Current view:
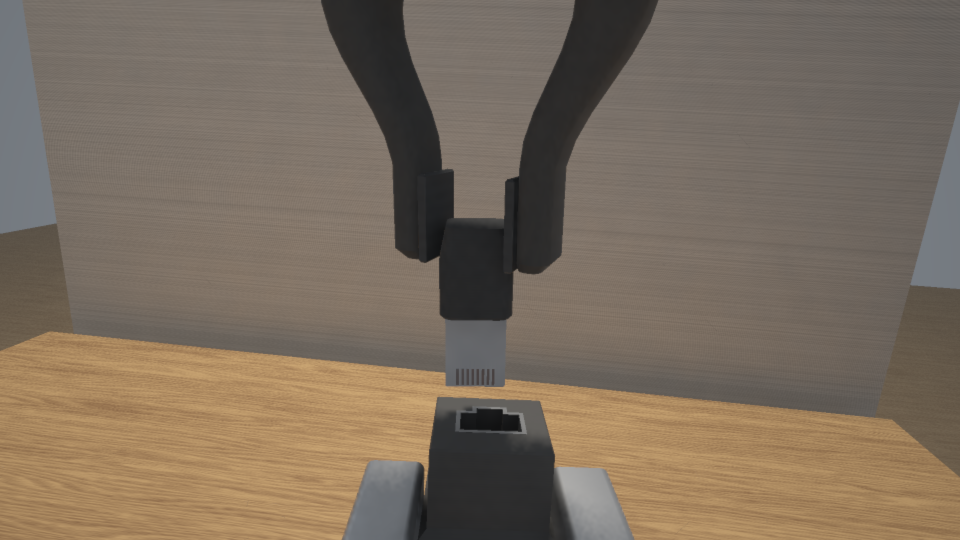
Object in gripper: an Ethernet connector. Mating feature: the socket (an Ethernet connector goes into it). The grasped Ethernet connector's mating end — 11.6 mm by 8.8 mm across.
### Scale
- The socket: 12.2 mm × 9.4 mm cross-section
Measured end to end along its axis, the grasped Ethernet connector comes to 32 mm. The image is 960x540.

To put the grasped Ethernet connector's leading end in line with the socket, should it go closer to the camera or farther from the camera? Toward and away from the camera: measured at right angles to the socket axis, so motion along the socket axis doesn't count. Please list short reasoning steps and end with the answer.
Tip at (475, 379), socket at (490, 422)
Gap along the axis ≈ 7.8 mm
Pushed straight in, it lands at (473, 414)
Its miss has a component of 6.2 px farther from the camera
Scale that way ≈ 2.34 px/mm
Offset = 6.2 / 2.34 = 2.6 mm
Final answer: closer
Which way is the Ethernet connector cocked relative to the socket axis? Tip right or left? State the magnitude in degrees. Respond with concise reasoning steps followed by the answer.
Tip at (475, 379)
30 mm back along its center line: (476, 234)
If it were straight, that would be at (482, 232)
The difference has a component of 5.2 px left
At about 5.29 px/mm, that's 5.2 / 5.29 = 1.0 mm
Its rear end leans asin(1.0 / 30) = 2° that way, so its tip points right
Final answer: right, 2°
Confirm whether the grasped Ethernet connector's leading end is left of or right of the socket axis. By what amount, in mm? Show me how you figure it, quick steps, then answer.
Tip at (475, 379), socket at (490, 422)
Gap along the axis ≈ 7.8 mm
Pushed straight in, it lands at (473, 414)
Its miss has a component of 17.2 px left
Scale that way ≈ 4.92 px/mm
Offset = 17.2 / 4.92 = 3.5 mm
Final answer: left, 3.5 mm
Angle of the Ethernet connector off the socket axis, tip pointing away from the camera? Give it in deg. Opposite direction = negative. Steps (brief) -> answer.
If it were straight, the Ethernet connector would be seen about 67° from end-on
It's seen about 62° from end-on
Its rear end leans 67 - 62 = 5° closer to the camera, so its tip points farther from the camera
Final answer: +5
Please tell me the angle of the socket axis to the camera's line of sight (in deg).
62°
